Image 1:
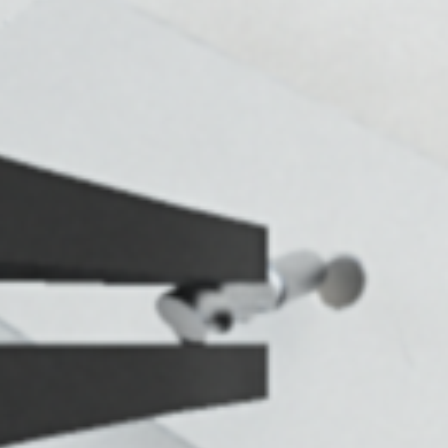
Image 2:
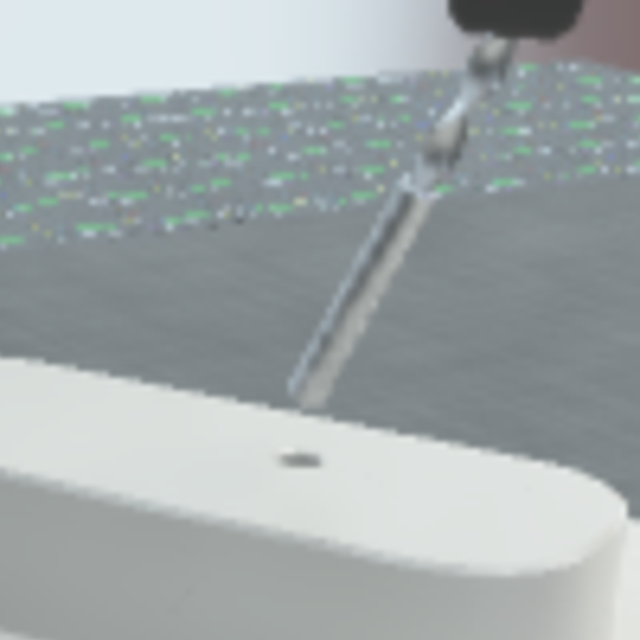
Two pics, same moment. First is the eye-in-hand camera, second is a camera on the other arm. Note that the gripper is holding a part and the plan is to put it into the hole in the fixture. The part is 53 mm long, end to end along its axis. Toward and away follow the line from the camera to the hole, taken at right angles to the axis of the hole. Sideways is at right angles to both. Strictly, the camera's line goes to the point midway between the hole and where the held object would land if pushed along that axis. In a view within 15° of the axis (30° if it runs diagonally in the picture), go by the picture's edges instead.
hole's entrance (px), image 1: (338, 282)
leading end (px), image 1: (305, 271)
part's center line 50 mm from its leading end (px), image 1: (190, 315)
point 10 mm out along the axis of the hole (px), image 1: (278, 256)
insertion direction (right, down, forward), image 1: [0.54, 0.17, 0.82]
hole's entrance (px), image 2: (298, 458)
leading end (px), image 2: (303, 397)
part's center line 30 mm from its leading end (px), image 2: (453, 125)
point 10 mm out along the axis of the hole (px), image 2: (304, 352)
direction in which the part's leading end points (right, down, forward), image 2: [-0.46, 0.78, 0.42]
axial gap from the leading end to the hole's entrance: 5.9 mm
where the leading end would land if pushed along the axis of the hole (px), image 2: (300, 459)
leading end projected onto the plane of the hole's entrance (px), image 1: (339, 285)
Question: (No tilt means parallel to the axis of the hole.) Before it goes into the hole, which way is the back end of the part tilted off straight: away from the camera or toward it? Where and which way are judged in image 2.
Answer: The back end is tilted 14.3° toward the camera.
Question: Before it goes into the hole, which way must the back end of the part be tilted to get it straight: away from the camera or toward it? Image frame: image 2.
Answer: The back end must be tilted 14.3° away from the camera.
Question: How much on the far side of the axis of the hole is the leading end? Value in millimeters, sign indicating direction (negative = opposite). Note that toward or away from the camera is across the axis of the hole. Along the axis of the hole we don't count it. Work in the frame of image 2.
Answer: -0.3
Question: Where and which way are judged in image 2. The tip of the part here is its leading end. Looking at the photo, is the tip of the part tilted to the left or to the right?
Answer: To the left.
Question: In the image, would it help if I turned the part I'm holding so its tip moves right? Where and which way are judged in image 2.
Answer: Yes
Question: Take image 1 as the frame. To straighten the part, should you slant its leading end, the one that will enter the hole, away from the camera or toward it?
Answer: toward
